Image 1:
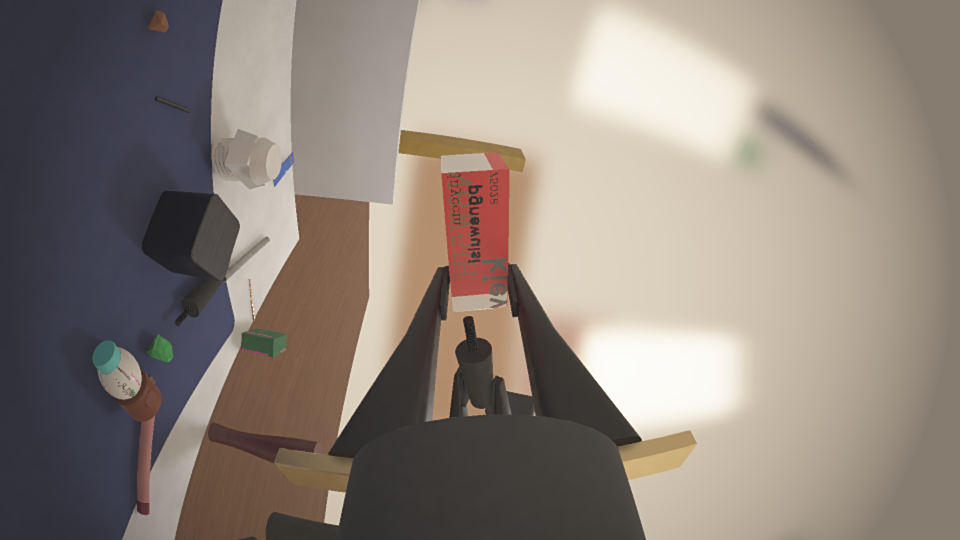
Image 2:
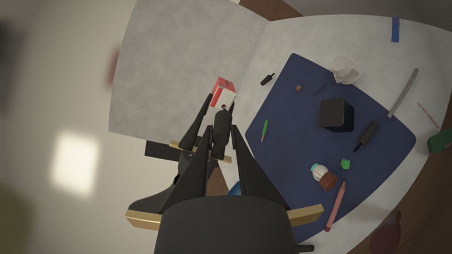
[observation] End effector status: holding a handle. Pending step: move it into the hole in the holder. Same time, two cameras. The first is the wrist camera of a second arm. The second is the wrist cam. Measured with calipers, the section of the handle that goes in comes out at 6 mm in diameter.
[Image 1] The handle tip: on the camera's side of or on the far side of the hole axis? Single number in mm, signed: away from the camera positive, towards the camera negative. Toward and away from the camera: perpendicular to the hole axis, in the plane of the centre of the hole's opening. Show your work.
Image 1: tip at (468, 319), hole at (470, 304)
Image 2: tip at (224, 110), hole at (223, 106)
Let g be the gap along the axis, d the offset away from image 1's camera, and s the offset to the right in image 1
s ≈ -1.4 mm
In image 1 it looks 7.8 mm out along the axis: 0.78 g - 0.62 d = 7.8
In image 2 it looks 5.0 mm out along the axis: 0.38 g - 0.83 d - 0.4 s = 5.0
Solving: g = 9.0 mm, d = -1.2 mm
Answer: -1.2

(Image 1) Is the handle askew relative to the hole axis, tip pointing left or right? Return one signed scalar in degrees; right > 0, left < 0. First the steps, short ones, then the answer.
Tip at (468, 319)
50 mm back along its center line: (478, 378)
If it were straight, that would be at (472, 377)
The difference has a component of 6.5 px right
At about 1.58 px/mm, that's 6.5 / 1.58 = 4.1 mm
Its tail end leans asin(4.1 / 50) = 5° that way, so its tip points left
Answer: -5

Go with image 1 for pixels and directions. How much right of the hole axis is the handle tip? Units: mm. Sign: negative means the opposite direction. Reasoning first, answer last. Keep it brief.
Tip at (468, 319), hole at (470, 304)
Gap along the axis ≈ 9.0 mm
Pushed straight in, it lands at (467, 306)
Its miss has a component of 2.7 px left
Scale that way ≈ 1.91 px/mm
Offset = 2.7 / 1.91 = 1.4 mm
Answer: -1.4
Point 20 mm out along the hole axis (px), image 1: (471, 332)
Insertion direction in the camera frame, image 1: [-0.03, -0.84, -0.54]
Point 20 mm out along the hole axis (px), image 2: (224, 112)
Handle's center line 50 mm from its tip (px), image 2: (222, 128)
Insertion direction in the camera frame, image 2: [-0.04, -0.49, 0.87]
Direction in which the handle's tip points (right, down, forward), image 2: [0.05, -0.49, 0.87]
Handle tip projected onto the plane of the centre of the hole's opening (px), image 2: (224, 107)
